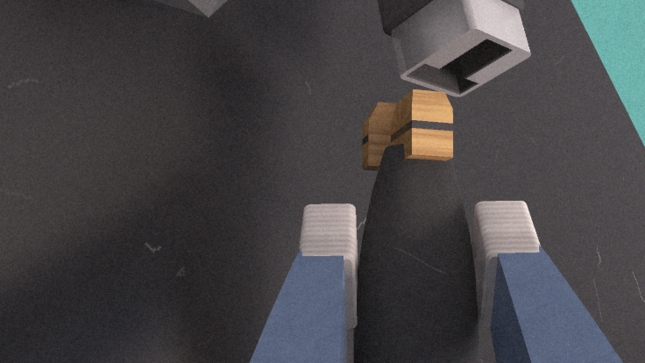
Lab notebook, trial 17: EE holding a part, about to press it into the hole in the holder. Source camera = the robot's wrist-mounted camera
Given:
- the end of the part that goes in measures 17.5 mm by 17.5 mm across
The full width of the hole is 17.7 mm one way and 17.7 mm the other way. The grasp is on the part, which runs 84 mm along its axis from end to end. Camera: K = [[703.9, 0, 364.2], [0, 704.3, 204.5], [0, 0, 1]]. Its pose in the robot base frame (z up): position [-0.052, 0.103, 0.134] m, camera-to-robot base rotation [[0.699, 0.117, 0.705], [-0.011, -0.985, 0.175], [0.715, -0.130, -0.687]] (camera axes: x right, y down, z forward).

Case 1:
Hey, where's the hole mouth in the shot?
(465, 65)
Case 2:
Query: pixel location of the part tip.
(416, 100)
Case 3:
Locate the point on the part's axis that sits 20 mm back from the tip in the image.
(416, 199)
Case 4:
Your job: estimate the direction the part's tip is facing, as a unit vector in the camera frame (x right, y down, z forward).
[0.01, -0.99, 0.14]
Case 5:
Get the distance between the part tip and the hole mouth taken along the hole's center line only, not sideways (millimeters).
9.3 mm
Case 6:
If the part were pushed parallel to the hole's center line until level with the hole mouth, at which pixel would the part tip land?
(408, 60)
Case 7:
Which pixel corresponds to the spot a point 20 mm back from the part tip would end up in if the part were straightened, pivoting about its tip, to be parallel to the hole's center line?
(436, 193)
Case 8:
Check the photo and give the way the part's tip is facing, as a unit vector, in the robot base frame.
[-0.01, 1.00, 0.04]
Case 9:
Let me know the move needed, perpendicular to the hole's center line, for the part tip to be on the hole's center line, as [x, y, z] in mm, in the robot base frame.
[13.3, 1.0, 4.7]
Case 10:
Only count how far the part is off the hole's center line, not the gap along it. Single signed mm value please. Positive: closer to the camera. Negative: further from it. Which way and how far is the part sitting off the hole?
8.5
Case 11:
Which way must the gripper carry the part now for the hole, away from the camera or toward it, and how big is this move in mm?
Away from the camera, 8.5 mm.
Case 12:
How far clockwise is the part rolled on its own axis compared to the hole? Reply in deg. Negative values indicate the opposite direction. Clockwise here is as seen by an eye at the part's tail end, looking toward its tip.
-28
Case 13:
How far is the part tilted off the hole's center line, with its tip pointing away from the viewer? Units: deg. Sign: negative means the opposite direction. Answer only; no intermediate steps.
-9
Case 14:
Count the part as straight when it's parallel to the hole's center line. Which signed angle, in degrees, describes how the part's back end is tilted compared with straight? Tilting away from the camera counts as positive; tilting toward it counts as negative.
+9°
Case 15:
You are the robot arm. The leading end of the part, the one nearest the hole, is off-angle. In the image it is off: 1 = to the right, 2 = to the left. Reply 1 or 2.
1
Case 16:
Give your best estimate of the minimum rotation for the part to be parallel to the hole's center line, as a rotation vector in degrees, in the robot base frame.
[-15, 0, -1]
